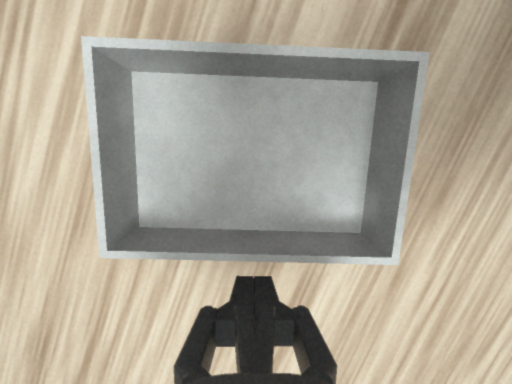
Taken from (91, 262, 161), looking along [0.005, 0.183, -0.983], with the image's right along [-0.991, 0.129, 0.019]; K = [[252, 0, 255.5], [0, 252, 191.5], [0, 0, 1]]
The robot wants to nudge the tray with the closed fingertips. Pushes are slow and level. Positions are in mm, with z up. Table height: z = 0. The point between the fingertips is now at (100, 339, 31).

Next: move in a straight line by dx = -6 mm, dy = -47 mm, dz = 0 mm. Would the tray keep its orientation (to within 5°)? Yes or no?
Yes

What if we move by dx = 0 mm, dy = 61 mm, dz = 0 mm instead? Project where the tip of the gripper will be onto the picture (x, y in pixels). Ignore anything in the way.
(266, 376)

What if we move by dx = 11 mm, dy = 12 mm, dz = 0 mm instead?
(237, 307)

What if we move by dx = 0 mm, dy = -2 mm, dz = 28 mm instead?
(253, 315)

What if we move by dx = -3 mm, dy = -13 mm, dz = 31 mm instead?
(258, 298)

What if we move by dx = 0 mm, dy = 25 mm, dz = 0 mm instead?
(259, 325)

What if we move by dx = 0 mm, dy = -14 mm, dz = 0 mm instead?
(250, 263)

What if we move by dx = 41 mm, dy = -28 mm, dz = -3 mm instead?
(174, 247)
